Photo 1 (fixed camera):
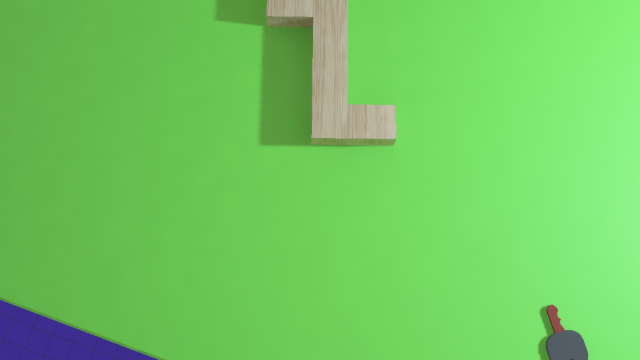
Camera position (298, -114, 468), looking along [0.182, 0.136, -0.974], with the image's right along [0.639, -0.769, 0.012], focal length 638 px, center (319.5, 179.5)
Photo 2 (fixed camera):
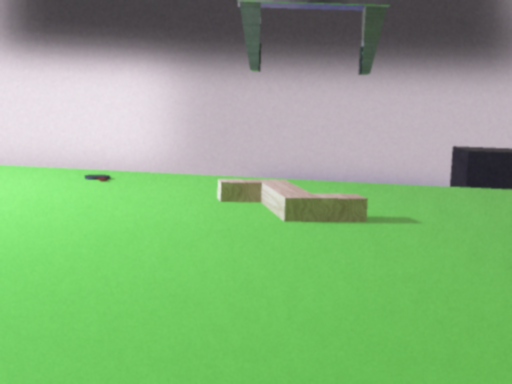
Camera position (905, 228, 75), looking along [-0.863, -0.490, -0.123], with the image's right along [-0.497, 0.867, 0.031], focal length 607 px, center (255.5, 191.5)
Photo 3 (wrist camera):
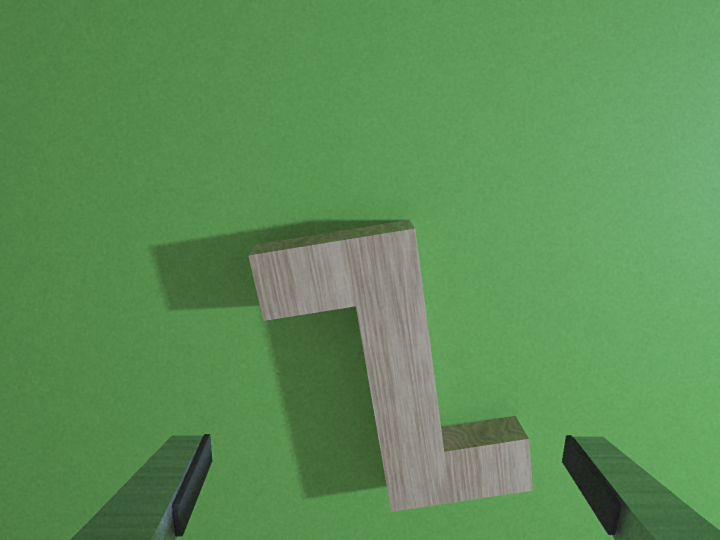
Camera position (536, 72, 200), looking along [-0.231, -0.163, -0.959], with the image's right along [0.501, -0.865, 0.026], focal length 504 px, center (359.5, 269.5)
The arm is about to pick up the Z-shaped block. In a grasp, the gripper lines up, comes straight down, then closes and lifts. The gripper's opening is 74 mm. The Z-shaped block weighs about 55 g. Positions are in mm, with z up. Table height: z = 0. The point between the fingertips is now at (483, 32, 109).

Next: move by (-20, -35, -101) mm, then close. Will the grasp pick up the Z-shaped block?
Yes

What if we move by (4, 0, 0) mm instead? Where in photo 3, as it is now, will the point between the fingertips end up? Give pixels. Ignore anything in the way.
(400, 431)

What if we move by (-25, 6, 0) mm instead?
(305, 521)
